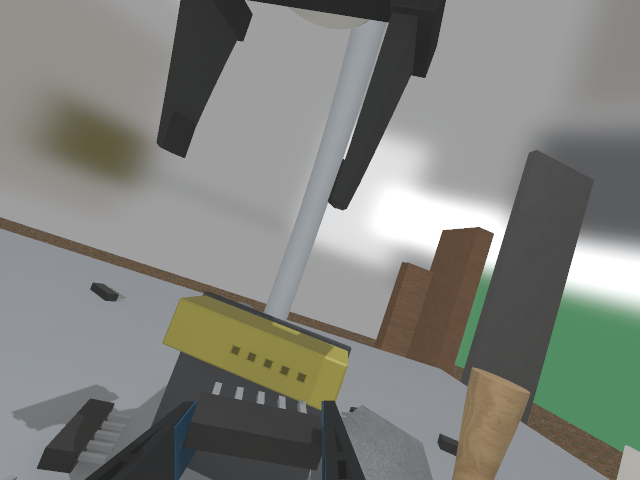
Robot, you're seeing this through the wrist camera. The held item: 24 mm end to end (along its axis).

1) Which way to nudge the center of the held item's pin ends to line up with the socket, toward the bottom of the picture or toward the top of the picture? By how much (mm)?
6 mm up
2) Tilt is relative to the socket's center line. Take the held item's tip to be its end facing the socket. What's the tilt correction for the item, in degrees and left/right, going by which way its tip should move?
13° right
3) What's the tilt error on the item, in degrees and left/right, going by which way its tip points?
13° left
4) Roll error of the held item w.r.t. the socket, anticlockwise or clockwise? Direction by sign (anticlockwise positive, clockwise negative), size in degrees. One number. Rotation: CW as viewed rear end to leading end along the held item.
+1
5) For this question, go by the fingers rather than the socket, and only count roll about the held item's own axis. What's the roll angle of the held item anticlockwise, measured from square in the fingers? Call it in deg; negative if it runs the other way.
-19
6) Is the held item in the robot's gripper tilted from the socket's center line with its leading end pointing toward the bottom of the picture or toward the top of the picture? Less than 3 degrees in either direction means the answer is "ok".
up
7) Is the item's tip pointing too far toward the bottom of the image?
No
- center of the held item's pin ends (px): x=260, y=394
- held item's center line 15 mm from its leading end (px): x=258, y=424
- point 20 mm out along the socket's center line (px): x=254, y=378
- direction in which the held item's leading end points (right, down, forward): [-0.14, -0.16, 0.98]
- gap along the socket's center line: 20 mm
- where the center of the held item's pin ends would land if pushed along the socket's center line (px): x=273, y=377
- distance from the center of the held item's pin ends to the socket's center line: 6 mm
